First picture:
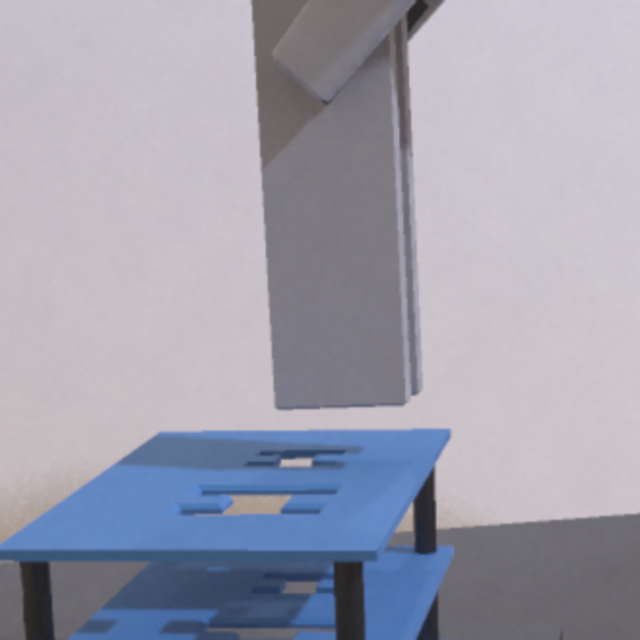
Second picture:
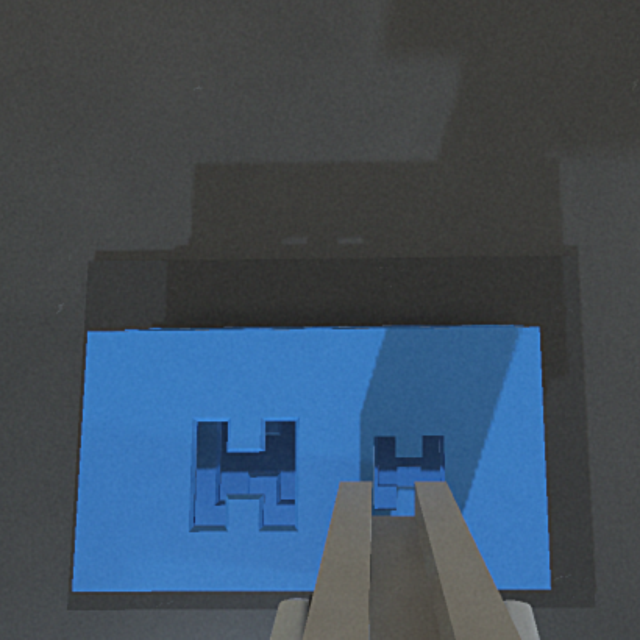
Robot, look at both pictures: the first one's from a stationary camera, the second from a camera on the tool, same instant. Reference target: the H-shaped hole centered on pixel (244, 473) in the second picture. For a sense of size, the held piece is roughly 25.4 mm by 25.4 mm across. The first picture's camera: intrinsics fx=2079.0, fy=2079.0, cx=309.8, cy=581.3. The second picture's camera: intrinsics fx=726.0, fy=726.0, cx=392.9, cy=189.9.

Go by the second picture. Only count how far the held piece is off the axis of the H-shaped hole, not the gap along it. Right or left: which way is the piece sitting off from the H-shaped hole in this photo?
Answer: right
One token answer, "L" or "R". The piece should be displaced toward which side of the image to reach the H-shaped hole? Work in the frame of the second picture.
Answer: L
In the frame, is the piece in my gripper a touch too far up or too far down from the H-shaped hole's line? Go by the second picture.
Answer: down
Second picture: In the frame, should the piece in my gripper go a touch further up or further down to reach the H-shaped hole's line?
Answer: up
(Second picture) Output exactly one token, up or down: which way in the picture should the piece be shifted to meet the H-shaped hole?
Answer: up
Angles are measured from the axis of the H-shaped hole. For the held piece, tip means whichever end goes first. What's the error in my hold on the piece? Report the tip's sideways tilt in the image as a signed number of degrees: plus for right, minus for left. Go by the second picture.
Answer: -2°
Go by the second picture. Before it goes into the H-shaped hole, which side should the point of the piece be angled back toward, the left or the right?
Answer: It should be angled back toward the right.
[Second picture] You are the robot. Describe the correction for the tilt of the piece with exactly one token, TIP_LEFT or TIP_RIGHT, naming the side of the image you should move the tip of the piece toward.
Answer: TIP_RIGHT
